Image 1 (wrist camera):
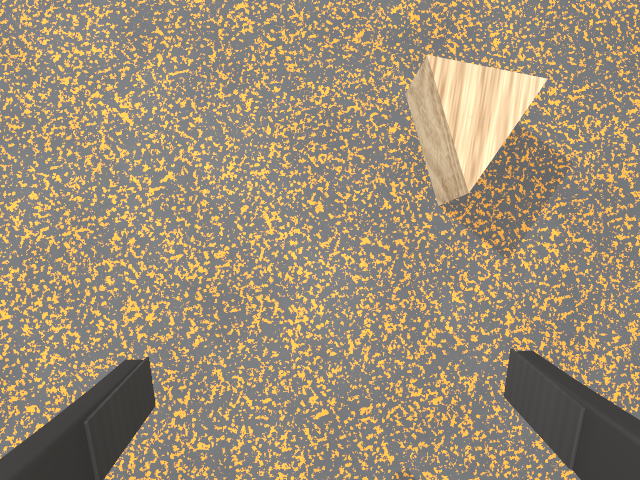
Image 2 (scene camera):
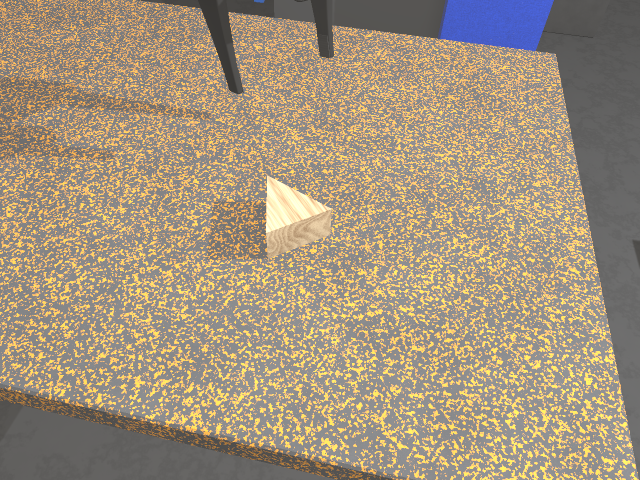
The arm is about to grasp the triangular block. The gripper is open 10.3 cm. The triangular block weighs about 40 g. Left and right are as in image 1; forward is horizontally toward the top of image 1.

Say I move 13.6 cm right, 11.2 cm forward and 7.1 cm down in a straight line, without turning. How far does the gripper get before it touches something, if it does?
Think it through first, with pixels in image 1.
Path of the gripper's tip: (332, 377) to (555, 124)
Height above the table: 8.0 cm to 0.9 cm
After 15.7 cm, a finger hits the triangular block at (440, 133).
Answer: About 15.7 cm
